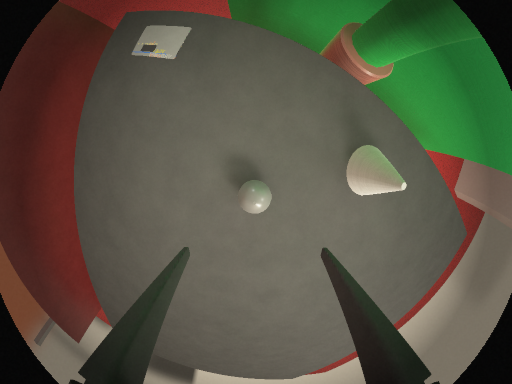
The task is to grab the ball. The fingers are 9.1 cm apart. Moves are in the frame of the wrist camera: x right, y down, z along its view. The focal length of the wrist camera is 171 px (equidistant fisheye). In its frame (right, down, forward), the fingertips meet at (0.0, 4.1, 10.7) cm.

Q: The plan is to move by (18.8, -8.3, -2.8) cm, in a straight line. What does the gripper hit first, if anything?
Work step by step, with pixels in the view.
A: Path of the gripper's tip: (255, 254) to (452, 148)
Height above the table: 11.4 cm to 11.4 cm
Nothing is in the way.
Answer: Nothing
